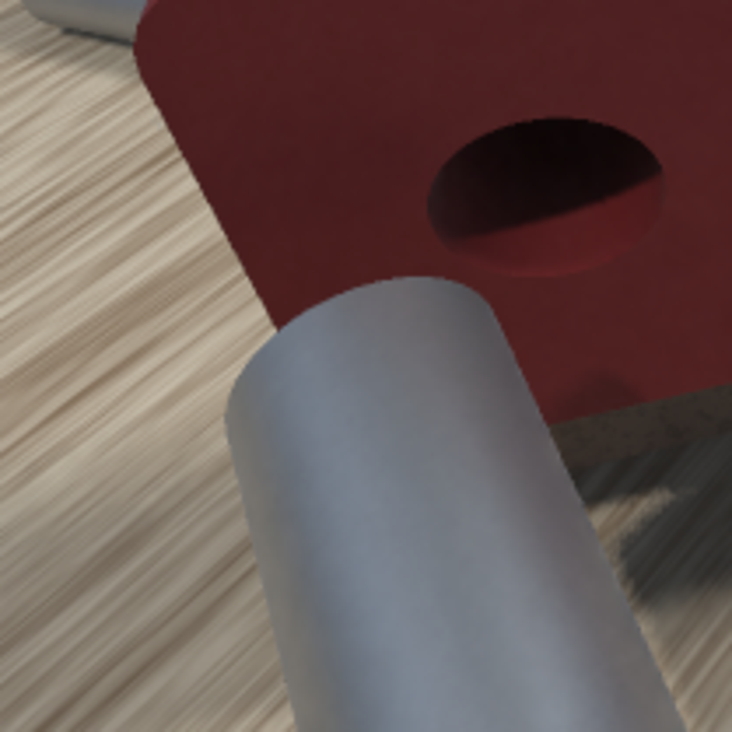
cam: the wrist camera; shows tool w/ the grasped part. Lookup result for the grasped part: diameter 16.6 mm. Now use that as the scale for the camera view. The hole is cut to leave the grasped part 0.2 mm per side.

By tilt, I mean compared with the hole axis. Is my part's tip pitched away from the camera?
Yes.
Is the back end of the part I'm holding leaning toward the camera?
Yes.
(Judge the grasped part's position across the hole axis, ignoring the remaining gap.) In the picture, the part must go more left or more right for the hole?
More right
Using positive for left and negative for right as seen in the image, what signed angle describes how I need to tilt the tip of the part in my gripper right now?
-19°
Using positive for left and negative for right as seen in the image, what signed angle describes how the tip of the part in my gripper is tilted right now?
19°
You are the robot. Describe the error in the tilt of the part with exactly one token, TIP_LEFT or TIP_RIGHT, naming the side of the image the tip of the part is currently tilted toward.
TIP_LEFT
